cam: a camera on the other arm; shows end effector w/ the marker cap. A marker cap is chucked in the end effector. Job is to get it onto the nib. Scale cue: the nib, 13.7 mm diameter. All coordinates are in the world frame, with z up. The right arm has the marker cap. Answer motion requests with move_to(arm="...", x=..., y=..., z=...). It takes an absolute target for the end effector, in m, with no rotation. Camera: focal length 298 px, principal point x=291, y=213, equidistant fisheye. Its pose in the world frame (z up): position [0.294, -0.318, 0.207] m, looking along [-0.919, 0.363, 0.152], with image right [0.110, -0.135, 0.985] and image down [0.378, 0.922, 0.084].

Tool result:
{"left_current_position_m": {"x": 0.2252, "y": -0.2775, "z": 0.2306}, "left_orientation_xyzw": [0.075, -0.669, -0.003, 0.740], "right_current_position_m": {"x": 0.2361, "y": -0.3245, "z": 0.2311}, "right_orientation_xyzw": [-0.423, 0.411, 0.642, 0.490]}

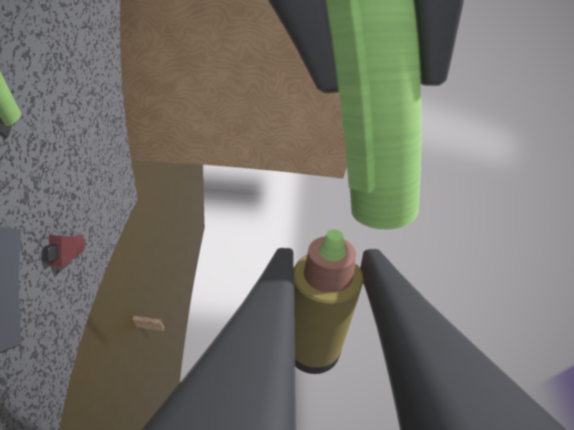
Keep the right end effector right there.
move_to(arm="right", x=0.2361, y=-0.3245, z=0.2311)

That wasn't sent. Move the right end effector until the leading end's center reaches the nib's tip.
move_to(arm="right", x=0.2367, y=-0.3173, z=0.2194)
